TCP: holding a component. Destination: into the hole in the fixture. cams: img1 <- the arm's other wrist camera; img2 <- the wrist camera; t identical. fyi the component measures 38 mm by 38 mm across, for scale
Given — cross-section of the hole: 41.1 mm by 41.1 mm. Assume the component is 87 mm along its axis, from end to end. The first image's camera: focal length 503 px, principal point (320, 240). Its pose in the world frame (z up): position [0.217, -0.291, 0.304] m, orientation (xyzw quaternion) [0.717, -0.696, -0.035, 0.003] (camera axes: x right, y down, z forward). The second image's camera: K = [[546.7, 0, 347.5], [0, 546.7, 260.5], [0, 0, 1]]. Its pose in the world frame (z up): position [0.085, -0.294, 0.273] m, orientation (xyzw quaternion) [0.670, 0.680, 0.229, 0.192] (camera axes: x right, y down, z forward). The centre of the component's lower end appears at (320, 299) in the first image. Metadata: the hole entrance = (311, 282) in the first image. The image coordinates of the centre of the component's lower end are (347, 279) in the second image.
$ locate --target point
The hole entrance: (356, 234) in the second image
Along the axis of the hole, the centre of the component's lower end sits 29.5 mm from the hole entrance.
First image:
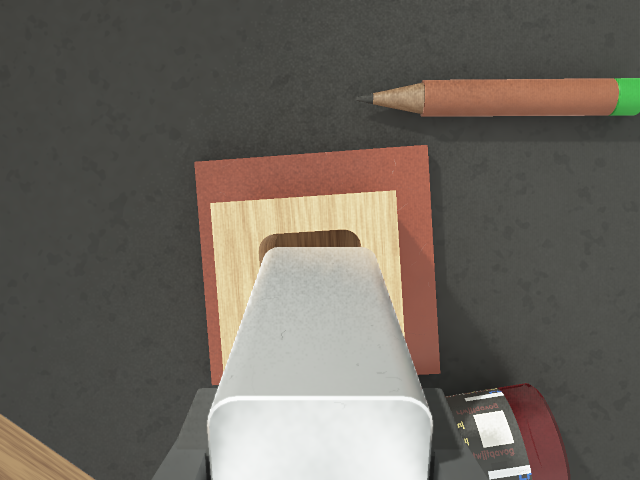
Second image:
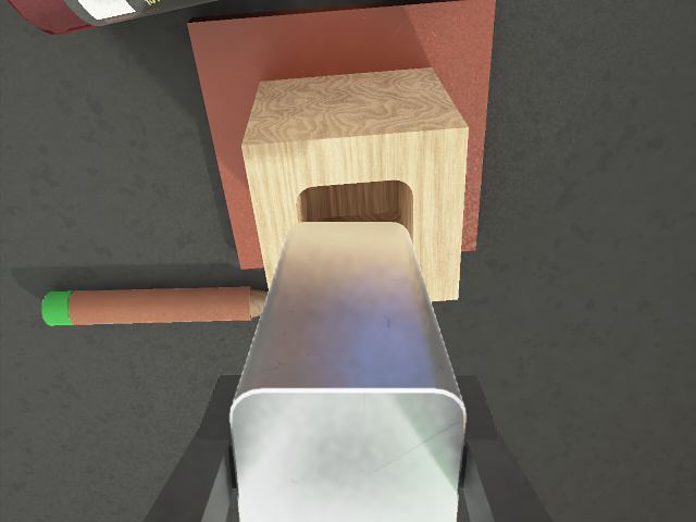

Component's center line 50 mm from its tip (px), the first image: (320, 379)
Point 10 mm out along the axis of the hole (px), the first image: (310, 286)
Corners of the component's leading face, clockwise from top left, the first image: (263, 247), (376, 247), (372, 349), (267, 349)
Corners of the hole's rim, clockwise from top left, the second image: (293, 188), (413, 178), (413, 274), (306, 283)
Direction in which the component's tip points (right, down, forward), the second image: [0.00, -0.37, 0.93]
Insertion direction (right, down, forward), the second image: [-0.05, -0.57, 0.82]
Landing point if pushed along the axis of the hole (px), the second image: (344, 230)
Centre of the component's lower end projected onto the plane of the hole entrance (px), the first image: (323, 287)
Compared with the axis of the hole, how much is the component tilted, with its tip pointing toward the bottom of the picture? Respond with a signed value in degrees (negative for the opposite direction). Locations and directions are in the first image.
-13
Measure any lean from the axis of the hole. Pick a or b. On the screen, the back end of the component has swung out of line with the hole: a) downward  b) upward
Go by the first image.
a
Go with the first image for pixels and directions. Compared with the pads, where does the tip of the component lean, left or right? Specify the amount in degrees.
0 degrees
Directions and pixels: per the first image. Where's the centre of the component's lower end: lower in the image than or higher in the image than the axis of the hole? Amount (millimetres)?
Lower, 2 mm
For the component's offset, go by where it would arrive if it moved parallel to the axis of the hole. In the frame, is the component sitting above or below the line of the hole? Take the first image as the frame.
Below
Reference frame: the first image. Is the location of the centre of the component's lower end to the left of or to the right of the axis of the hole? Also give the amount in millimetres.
Right, 5 mm
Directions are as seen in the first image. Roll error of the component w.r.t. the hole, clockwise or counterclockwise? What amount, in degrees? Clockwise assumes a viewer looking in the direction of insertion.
Clockwise, 4 degrees
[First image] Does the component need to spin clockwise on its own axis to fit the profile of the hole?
No
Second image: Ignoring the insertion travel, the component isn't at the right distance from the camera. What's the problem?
It's too close to the camera.
